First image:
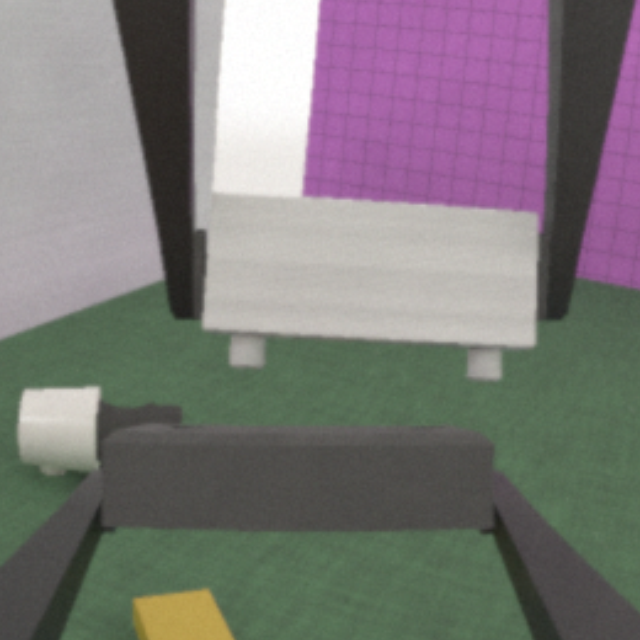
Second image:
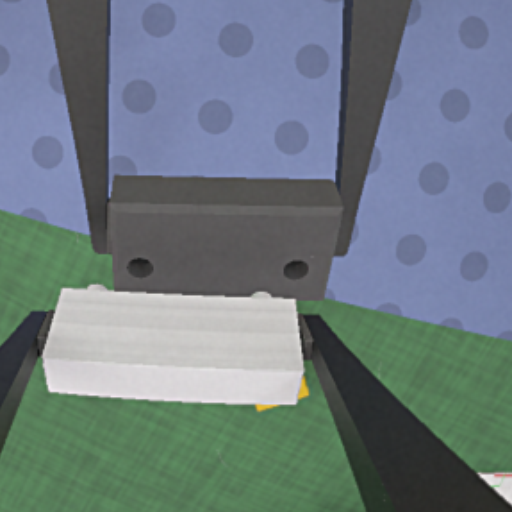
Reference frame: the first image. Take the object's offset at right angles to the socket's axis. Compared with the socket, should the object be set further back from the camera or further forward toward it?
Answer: Further forward
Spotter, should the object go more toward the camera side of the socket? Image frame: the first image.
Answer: Yes
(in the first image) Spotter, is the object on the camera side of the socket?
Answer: No
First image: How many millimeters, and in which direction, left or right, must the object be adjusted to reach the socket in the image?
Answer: 11.4 mm, left
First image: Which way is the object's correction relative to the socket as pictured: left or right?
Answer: Left
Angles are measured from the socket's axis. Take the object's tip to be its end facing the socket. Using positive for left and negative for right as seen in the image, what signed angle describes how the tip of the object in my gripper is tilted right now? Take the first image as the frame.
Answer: 3°
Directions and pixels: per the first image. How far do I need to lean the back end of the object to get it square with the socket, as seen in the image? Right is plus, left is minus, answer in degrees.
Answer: -3°
